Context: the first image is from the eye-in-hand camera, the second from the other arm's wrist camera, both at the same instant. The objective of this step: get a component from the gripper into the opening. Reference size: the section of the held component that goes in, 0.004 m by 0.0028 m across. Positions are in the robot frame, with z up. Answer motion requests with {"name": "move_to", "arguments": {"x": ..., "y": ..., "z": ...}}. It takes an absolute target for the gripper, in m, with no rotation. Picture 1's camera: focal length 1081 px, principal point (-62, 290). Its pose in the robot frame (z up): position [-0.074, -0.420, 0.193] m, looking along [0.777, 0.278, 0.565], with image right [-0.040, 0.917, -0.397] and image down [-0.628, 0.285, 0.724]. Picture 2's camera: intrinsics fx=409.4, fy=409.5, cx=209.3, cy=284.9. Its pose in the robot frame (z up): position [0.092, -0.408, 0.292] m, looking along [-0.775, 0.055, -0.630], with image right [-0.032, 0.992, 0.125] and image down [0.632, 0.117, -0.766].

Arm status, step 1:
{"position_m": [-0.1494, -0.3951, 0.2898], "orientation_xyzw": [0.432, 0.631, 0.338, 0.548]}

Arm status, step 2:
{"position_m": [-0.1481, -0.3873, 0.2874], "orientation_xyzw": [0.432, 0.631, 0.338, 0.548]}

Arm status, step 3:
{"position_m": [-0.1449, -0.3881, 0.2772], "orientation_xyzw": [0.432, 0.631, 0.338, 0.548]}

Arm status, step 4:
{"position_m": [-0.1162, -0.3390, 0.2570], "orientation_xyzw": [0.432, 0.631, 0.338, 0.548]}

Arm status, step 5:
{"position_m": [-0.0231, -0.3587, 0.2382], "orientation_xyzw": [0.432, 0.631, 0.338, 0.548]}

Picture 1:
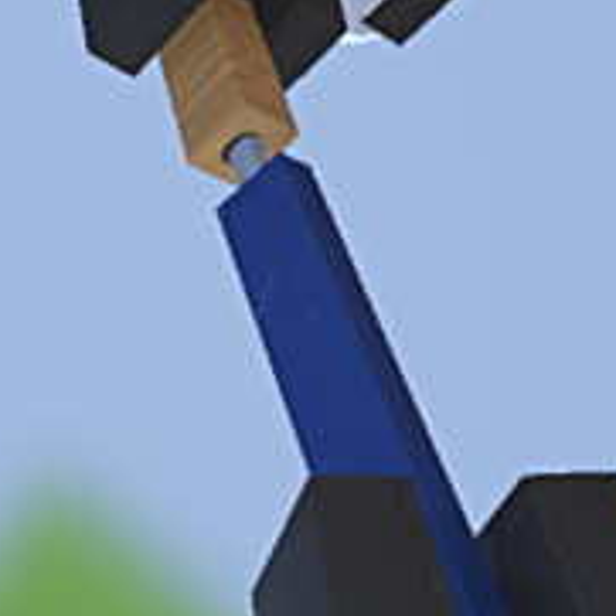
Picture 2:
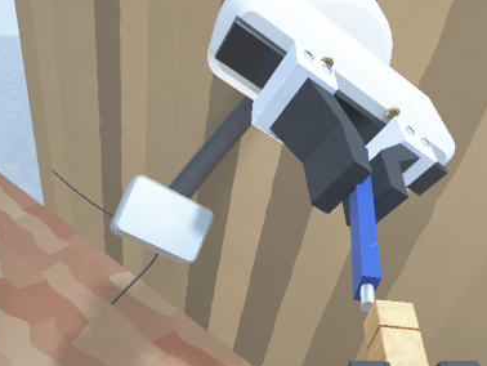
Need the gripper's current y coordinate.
-0.3587 m
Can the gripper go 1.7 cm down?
{"name": "move_to", "arguments": {"x": -0.0231, "y": -0.3587, "z": 0.2212}}
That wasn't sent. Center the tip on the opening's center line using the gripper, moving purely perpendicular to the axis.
{"name": "move_to", "arguments": {"x": -0.0224, "y": -0.3560, "z": 0.2409}}
